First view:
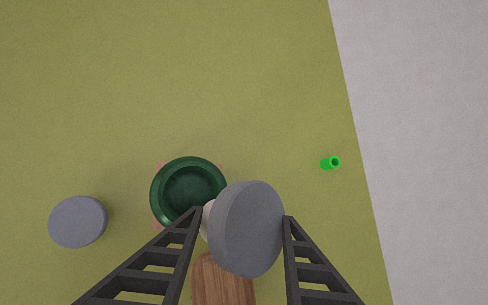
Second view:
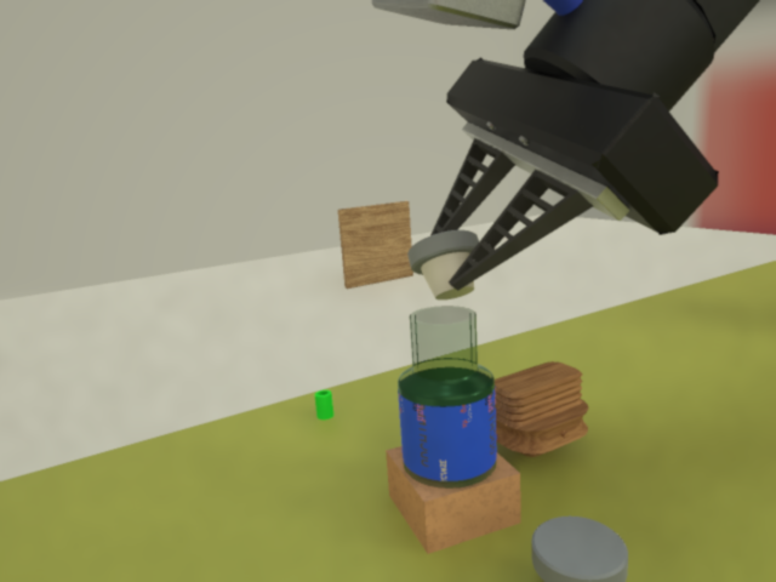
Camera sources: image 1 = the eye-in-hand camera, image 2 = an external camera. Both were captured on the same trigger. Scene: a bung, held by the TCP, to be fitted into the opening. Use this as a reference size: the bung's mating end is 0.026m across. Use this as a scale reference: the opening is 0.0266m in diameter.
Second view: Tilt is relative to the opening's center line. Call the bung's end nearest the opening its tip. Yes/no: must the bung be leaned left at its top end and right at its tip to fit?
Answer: no

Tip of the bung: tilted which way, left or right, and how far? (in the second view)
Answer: 11° to the right

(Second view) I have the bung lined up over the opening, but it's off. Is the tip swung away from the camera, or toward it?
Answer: Toward the camera.

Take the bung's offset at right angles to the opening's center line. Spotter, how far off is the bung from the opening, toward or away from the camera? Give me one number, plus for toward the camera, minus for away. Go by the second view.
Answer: -15.6 mm

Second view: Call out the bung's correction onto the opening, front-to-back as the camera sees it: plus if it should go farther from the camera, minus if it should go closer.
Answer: -15.6 mm

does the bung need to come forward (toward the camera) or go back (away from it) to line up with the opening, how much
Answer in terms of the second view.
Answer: forward, 15.6 mm

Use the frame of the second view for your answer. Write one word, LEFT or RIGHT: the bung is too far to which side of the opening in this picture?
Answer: RIGHT

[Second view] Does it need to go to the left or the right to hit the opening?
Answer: left
